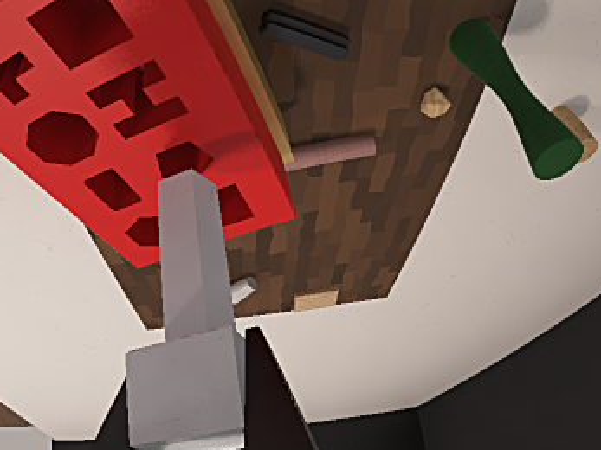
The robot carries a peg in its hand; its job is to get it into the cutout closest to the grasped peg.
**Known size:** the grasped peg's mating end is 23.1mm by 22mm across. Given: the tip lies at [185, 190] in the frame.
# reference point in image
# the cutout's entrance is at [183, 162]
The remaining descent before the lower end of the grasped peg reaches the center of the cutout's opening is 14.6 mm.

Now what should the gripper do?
It's lined up and straight, so push it straight in.
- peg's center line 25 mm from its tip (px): [190, 242]
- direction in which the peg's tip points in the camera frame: [-0.11, -0.89, 0.44]
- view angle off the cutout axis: 46 deg
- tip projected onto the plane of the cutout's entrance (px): [183, 163]
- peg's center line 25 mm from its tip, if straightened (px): [189, 242]
